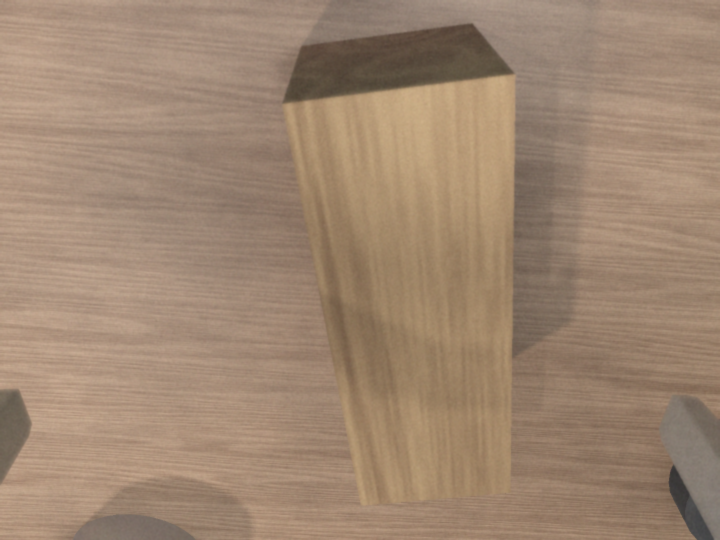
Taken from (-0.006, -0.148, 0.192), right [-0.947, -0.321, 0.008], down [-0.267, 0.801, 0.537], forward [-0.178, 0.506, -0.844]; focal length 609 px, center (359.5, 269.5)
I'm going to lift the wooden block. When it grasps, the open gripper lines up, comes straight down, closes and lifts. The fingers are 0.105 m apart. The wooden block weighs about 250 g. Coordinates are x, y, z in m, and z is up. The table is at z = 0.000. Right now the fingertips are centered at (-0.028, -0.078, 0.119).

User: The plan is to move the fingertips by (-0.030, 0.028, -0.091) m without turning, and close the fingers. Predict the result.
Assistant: It's held firmly, and lifts cleanly.
